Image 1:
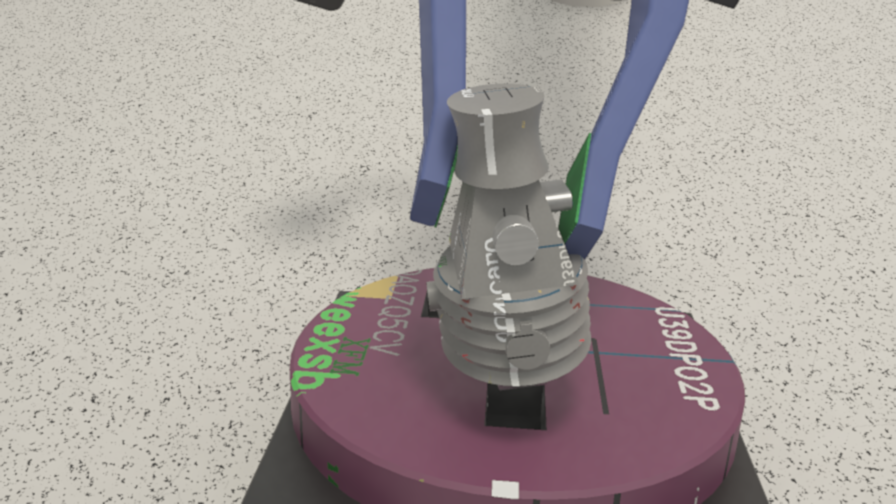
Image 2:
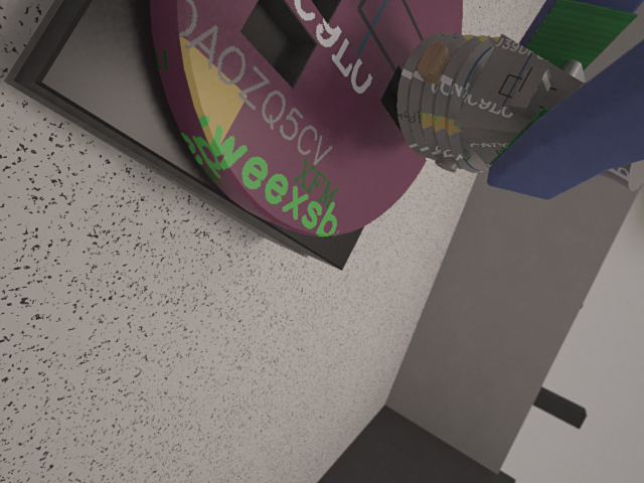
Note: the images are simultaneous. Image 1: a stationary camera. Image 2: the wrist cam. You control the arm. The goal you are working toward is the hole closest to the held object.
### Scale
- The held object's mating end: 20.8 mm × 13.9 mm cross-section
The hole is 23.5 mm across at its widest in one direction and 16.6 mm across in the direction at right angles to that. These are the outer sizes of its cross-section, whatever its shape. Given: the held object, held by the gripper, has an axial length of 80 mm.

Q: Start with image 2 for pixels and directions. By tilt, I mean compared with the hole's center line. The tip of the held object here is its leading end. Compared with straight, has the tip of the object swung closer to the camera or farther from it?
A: farther
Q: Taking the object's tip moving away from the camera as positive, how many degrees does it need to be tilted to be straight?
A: -4.5°
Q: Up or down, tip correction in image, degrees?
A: Down 6.4°
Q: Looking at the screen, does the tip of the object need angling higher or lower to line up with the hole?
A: Lower
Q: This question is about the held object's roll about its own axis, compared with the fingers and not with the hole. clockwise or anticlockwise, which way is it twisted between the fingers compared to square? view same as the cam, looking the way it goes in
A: anticlockwise
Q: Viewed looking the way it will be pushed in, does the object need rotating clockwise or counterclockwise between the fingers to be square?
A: clockwise
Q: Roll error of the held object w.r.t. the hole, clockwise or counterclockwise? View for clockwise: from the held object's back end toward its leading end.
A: counterclockwise
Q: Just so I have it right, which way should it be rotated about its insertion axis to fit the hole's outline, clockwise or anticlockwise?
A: Clockwise
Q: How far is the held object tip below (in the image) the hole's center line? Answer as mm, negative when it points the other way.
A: -2.3
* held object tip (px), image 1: (517, 369)
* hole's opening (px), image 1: (515, 404)
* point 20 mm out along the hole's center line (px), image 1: (520, 344)
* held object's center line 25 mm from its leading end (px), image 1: (511, 292)
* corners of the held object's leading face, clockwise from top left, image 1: (491, 356), (534, 350), (546, 384), (499, 390)
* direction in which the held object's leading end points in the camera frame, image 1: [0.10, 0.92, 0.38]
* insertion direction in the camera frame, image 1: [-0.03, 0.92, 0.40]
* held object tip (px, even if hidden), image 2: (416, 96)
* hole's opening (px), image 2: (401, 101)
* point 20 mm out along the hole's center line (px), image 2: (443, 104)
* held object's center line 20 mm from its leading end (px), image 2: (459, 105)
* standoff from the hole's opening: 9.2 mm
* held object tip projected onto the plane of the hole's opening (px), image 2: (397, 95)
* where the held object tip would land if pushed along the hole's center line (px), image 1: (515, 397)
